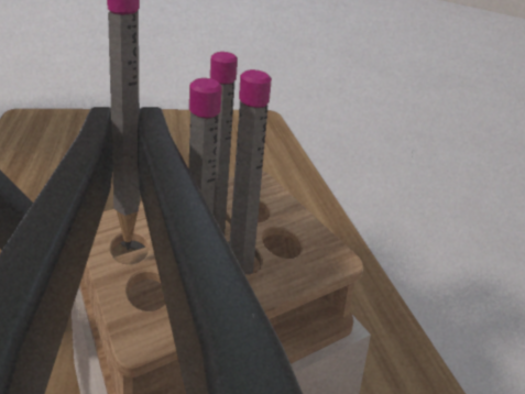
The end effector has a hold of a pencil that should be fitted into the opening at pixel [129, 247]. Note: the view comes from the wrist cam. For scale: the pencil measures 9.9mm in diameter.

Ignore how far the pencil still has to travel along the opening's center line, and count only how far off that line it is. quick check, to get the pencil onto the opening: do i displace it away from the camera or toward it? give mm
away from the camera, 6.7 mm

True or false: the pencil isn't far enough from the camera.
True

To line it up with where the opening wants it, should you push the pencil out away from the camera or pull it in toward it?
Push out

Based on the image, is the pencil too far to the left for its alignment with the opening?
Yes

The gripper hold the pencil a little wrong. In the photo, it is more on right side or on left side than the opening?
Left side

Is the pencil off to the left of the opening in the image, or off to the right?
It's off to the left.
